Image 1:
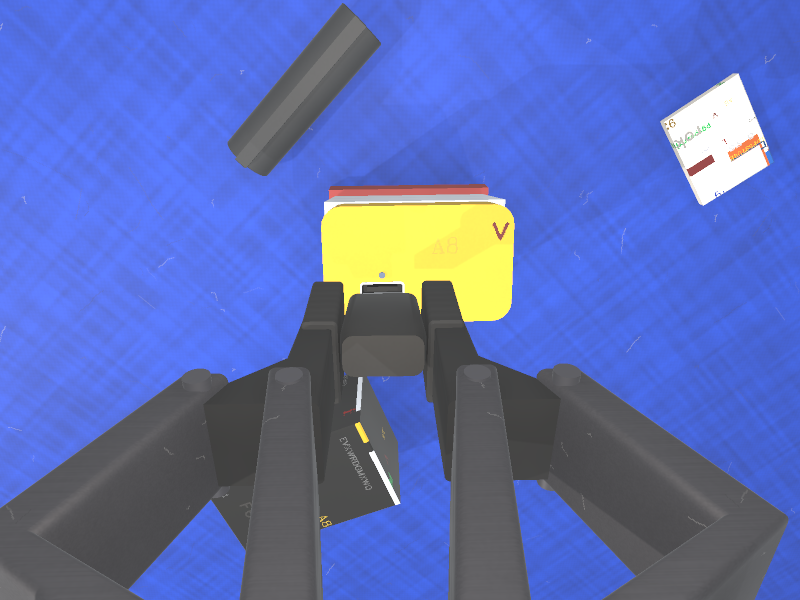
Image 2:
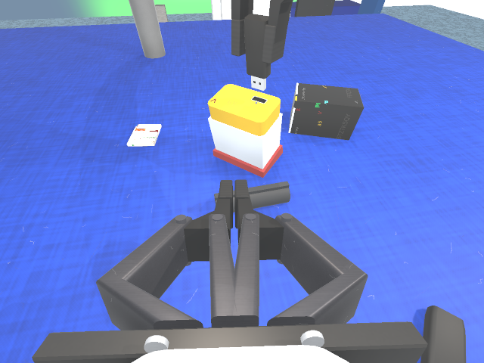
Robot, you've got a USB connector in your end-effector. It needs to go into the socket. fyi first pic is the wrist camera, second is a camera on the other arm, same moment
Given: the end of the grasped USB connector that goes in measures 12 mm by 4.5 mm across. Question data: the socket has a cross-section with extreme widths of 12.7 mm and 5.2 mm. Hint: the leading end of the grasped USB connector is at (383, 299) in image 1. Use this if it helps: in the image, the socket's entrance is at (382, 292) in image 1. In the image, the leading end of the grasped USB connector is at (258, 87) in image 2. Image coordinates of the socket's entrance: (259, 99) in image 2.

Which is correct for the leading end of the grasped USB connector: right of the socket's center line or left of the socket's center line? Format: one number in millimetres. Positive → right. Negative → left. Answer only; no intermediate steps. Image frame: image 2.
-0.3
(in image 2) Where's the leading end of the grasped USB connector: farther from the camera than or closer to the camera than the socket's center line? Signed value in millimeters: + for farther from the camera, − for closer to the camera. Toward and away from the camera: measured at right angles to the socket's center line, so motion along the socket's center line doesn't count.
-0.1
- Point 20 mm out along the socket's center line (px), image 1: (382, 307)
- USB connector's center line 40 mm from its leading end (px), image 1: (383, 341)
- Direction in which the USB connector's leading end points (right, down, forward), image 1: [-0.03, -0.23, 0.97]
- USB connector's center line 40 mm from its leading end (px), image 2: (257, 34)
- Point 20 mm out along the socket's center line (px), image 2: (258, 78)
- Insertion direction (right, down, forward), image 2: [0.08, 0.55, 0.83]
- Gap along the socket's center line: 11.5 mm
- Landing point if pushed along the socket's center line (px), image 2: (258, 99)
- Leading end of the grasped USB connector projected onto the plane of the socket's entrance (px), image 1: (383, 291)
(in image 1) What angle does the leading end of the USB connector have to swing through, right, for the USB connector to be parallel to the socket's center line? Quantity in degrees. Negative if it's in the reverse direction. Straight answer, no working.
0.0
